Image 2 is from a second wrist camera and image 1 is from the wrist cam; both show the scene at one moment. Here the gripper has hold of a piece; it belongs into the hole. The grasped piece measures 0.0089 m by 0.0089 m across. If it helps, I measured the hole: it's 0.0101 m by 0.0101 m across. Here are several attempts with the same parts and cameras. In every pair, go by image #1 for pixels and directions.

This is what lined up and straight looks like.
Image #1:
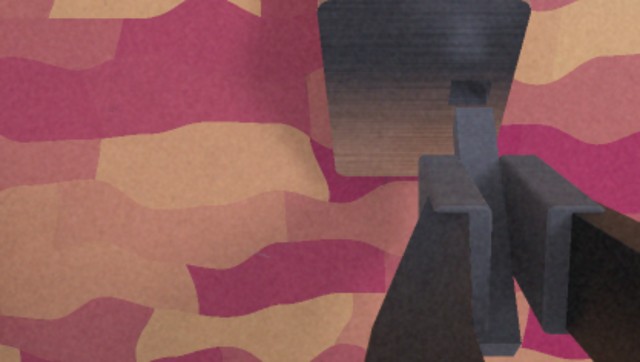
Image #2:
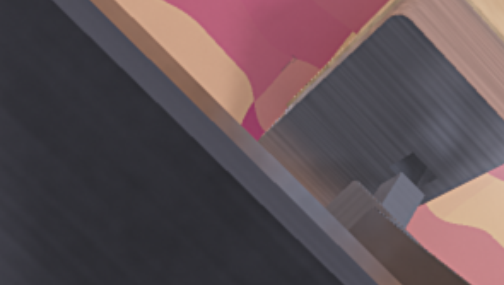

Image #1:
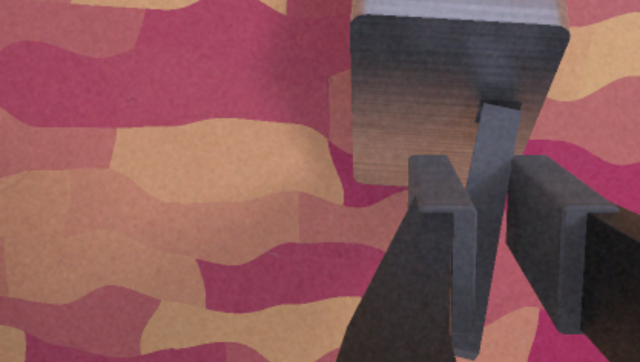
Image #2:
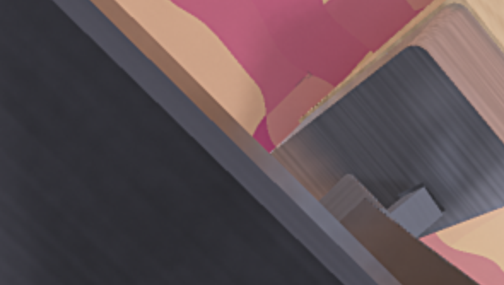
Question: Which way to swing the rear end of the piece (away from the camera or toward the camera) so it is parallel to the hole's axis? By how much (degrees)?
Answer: toward, 3.4°
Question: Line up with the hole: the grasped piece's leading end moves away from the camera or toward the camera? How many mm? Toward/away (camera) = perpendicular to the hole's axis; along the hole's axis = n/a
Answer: away, 2 mm
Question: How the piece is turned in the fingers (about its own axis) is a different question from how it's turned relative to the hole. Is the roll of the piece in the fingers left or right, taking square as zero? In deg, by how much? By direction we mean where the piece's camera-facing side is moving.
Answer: left, 0.9°
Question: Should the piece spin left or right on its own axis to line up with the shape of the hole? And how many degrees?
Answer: right, 1.6°
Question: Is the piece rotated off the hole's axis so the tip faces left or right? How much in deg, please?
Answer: right, 11.6°
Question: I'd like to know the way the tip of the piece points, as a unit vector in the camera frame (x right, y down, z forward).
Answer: [0.24, -0.87, 0.43]

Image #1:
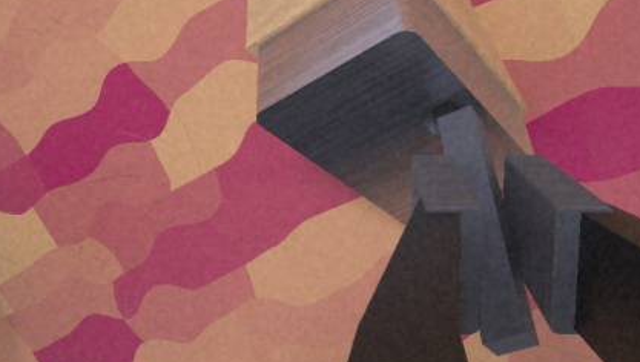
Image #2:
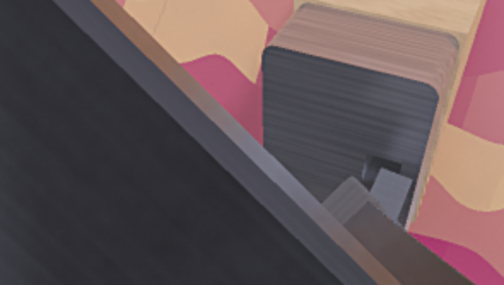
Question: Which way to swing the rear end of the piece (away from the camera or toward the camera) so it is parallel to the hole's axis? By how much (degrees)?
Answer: 0.0°
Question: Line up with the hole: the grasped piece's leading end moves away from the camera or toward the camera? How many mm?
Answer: away, 1 mm
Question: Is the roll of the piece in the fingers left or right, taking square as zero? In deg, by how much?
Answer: left, 28.0°
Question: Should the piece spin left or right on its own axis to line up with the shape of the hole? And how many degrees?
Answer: left, 6.5°
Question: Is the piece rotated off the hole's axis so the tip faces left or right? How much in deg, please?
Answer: 0.0°
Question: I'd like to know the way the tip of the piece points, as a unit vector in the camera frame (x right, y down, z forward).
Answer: [-0.10, -0.79, 0.60]

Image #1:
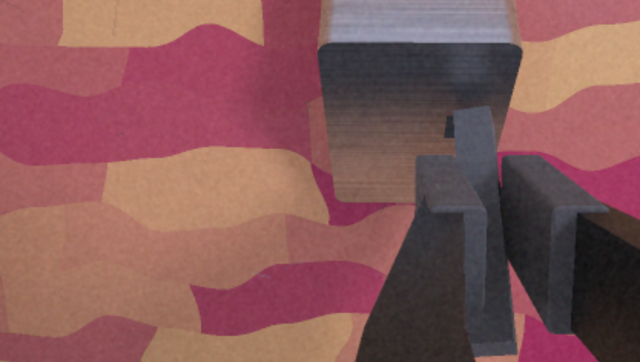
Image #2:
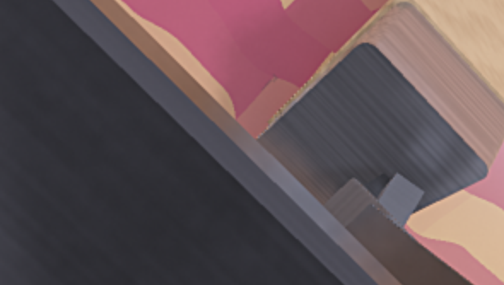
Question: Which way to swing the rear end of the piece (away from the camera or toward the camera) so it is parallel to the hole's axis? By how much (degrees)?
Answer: away, 0.5°
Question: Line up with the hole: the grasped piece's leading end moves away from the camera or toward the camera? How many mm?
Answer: away, 9 mm
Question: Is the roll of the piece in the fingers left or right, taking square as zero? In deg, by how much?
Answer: left, 15.0°
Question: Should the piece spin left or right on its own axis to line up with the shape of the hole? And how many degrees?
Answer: right, 15.0°
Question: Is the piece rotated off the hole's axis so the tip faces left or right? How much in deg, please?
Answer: right, 0.4°
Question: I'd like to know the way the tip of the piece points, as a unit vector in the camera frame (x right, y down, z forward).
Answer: [0.02, -0.83, 0.56]
